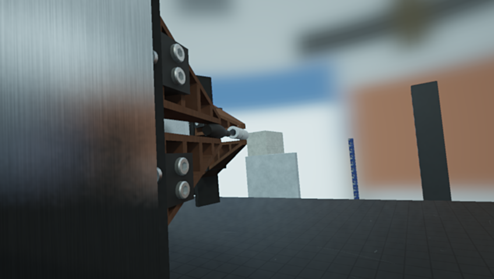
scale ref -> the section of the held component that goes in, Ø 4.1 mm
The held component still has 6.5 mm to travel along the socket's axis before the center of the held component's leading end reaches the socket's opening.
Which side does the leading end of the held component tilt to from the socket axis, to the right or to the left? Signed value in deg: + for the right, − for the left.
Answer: 0.0
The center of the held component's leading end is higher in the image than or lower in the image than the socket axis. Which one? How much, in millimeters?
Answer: Lower, 1.1 mm
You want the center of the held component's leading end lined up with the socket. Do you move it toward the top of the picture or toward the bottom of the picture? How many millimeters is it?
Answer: Up, 1.1 mm
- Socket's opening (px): (232,132)
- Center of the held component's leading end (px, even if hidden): (228,133)
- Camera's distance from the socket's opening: 16.6 cm
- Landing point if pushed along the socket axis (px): (230,134)
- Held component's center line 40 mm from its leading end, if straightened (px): (207,130)
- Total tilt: 0.0°
